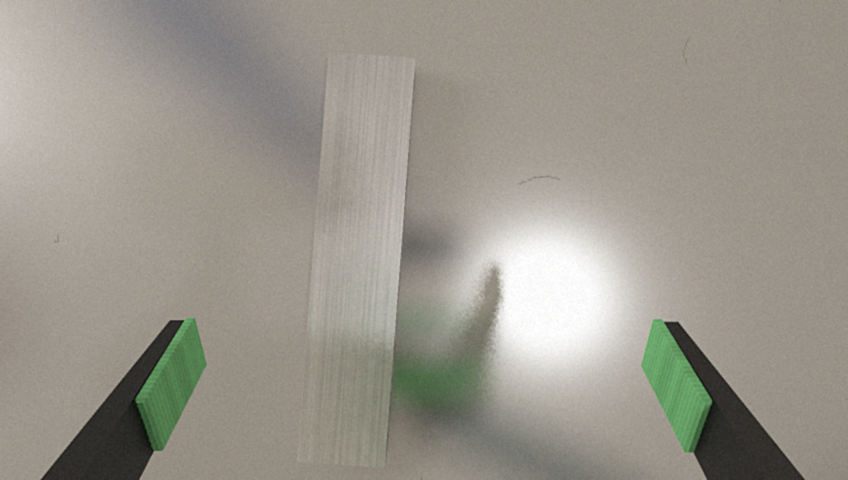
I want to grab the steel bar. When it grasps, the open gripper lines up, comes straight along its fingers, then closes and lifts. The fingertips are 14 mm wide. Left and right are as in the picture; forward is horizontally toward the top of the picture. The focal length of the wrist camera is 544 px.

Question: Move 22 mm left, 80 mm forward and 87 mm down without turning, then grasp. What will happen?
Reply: It swings in the fingers, since they grip too far from its center of mass.
